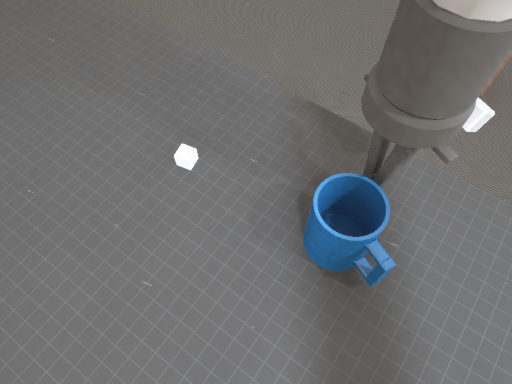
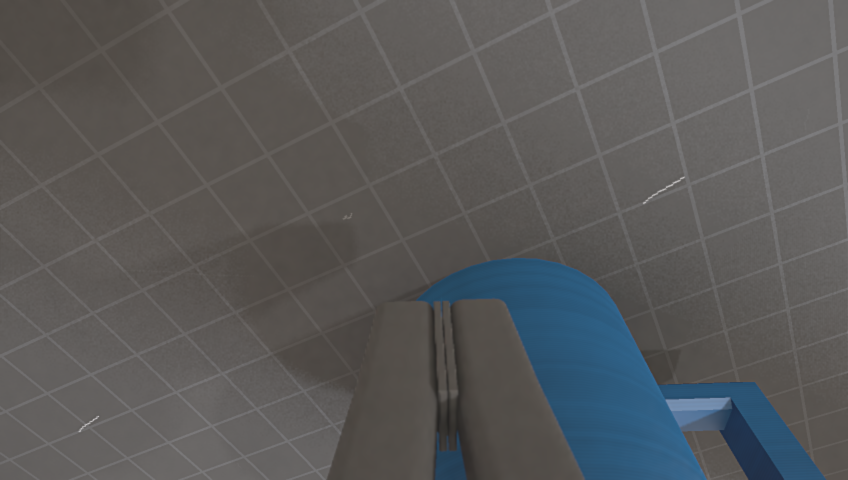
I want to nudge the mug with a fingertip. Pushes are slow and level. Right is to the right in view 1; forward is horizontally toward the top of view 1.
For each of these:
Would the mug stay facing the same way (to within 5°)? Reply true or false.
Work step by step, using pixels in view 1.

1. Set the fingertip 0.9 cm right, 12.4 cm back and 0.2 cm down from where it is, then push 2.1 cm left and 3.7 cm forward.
Center of mass: (344, 231)
Path: (402, 302) to (372, 261)
Looking along the push, its line passes 0.1 cm left of the center of mass.
That leaves almost no lever to turn it.
Answer: true
